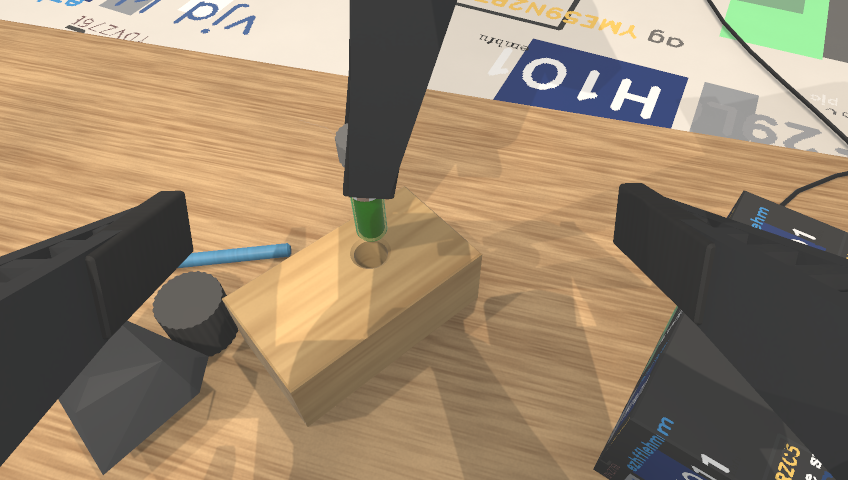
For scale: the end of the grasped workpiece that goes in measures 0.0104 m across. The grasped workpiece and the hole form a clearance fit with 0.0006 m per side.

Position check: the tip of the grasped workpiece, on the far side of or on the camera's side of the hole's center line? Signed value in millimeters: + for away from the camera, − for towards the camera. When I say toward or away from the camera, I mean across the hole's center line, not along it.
4.1
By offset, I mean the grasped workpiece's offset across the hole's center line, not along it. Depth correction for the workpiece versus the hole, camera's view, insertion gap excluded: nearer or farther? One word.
nearer
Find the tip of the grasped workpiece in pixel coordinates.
(372, 230)
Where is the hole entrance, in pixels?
(370, 252)
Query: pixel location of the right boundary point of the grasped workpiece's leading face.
(385, 228)
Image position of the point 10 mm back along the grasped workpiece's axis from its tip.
(369, 211)
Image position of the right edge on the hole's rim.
(387, 249)
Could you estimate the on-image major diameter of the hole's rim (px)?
34
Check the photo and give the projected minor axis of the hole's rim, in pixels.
27
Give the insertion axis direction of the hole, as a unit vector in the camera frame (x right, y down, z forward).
[0.02, 0.61, 0.79]
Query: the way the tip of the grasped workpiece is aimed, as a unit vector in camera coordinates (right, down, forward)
[0.02, 0.61, 0.79]
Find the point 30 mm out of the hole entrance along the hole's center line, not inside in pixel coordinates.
(361, 191)
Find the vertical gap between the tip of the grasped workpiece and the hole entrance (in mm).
6.3
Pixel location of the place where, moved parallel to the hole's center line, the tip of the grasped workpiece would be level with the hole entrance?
(373, 242)
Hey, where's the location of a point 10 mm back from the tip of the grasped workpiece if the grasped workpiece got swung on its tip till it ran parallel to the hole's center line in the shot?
(369, 210)
